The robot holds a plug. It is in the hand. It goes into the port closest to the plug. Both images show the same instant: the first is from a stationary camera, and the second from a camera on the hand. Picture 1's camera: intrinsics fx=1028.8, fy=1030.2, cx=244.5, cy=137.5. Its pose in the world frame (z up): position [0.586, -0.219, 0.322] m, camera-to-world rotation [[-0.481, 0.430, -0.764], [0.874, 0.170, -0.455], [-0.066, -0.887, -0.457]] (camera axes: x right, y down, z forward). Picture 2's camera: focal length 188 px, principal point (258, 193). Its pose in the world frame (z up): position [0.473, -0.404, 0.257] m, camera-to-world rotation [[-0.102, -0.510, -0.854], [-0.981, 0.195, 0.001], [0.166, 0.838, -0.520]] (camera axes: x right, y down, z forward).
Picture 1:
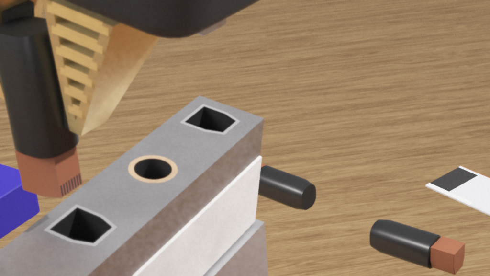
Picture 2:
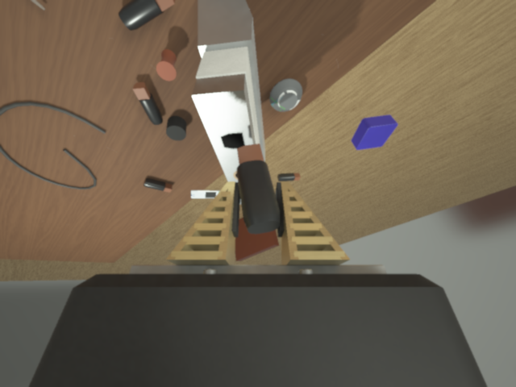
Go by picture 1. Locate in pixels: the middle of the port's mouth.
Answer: (83, 226)

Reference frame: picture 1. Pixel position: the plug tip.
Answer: (55, 185)

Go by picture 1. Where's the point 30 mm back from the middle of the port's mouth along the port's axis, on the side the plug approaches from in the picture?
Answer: (82, 141)

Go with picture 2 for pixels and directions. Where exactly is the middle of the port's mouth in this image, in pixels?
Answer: (233, 141)

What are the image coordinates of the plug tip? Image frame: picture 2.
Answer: (248, 152)

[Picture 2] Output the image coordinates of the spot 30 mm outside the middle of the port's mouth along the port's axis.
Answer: (229, 179)

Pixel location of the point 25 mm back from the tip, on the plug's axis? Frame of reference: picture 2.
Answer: (255, 184)

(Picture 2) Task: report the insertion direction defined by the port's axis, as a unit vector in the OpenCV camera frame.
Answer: [0.00, -0.86, 0.51]

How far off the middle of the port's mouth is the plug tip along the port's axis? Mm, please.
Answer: 10.2 mm

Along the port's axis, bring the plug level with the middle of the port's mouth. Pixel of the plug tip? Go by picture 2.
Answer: (249, 140)

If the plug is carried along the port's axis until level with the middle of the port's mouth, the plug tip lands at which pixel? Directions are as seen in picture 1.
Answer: (55, 213)

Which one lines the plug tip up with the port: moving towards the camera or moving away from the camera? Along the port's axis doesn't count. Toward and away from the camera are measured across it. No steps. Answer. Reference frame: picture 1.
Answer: towards

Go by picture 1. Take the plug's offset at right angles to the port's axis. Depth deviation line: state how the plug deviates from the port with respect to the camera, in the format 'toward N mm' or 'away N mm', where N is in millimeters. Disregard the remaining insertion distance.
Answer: away 6.7 mm

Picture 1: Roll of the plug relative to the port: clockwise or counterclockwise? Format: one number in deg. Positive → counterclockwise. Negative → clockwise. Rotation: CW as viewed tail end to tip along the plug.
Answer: -6

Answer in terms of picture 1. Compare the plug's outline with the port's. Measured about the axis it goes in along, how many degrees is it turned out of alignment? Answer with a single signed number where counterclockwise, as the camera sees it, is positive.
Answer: -6 degrees

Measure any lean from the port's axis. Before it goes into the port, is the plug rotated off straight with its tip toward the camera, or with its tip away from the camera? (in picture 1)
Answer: It's rotated with its tip toward the camera.

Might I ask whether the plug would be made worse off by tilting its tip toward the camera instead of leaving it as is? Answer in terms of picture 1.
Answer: Yes

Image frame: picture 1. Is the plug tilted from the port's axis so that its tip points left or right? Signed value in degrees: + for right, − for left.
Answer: 8
